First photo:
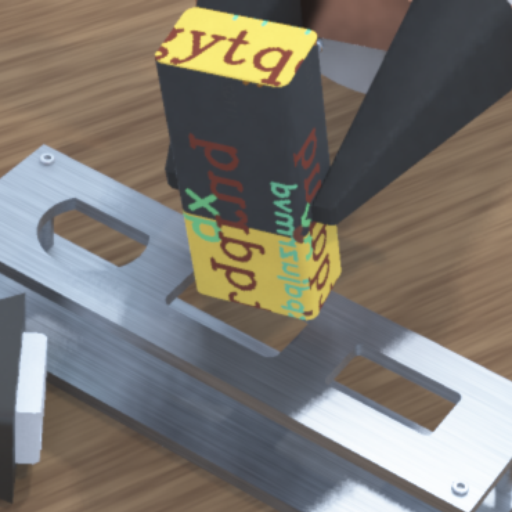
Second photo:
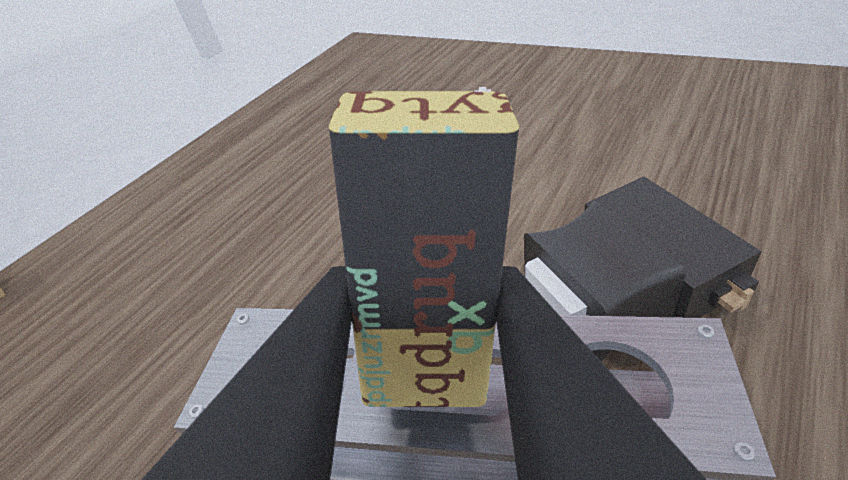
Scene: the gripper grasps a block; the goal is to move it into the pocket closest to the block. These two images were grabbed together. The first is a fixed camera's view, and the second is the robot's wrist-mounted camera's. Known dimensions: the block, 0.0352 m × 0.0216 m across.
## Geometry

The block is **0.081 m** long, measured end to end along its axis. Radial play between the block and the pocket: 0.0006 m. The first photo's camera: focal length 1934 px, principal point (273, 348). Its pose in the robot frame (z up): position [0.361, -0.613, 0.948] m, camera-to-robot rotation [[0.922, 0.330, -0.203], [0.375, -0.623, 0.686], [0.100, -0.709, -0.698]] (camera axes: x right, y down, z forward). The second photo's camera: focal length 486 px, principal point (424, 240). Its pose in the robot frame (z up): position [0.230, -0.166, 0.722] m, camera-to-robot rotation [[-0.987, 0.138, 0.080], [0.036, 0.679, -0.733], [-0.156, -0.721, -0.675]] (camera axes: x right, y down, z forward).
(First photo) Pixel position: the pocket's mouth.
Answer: (238, 308)

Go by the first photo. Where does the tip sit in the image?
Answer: (269, 279)

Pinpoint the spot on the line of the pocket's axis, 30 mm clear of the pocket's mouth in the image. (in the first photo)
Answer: (248, 225)

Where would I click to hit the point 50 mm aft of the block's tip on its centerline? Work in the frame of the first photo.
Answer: (249, 141)

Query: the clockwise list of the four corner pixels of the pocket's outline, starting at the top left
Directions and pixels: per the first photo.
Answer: (160, 302), (207, 258), (316, 314), (272, 361)

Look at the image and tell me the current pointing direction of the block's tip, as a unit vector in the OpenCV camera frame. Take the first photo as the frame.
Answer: [0.10, 0.67, 0.74]

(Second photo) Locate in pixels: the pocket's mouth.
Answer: (447, 378)

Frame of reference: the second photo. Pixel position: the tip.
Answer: (424, 376)

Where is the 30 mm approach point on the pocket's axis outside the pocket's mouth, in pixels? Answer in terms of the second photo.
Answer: (434, 319)

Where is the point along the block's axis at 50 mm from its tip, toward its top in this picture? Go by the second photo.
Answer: (424, 237)

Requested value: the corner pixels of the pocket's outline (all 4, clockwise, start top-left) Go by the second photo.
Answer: (398, 345), (507, 349), (505, 416), (384, 408)

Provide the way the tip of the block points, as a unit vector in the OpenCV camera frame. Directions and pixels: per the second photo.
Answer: [0.00, 0.82, 0.58]

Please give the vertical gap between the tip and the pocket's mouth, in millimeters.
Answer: 9.8 mm

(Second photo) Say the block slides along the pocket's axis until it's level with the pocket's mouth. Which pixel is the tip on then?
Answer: (428, 393)

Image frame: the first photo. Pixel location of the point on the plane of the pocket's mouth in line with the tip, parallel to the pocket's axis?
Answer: (265, 306)

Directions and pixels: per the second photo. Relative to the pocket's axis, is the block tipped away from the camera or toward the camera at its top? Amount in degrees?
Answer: Away, 5.8°

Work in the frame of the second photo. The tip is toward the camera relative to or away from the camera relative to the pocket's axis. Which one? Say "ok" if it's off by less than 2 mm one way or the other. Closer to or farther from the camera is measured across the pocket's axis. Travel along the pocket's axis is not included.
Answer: Toward

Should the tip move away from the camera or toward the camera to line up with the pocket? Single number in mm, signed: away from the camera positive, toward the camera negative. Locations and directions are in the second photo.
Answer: +3.2

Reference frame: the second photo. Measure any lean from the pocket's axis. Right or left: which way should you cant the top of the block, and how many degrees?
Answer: Left, 10.3 degrees

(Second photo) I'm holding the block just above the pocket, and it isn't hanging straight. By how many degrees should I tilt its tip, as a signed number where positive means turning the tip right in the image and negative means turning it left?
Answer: 10.3°

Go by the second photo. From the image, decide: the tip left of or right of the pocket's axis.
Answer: Left

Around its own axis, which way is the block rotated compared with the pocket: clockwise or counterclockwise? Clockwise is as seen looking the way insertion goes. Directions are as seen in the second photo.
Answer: Counterclockwise

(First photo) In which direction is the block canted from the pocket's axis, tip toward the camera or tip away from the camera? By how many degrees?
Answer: Away, 4.4°

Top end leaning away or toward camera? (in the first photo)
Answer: toward

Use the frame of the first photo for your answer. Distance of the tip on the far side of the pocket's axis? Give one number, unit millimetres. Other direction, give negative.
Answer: +2.3

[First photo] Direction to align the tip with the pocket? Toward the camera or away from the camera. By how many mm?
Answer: Toward, 2.3 mm

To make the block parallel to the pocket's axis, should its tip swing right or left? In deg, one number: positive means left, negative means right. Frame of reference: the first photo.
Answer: +11.0

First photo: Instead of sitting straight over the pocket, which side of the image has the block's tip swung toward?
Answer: Right
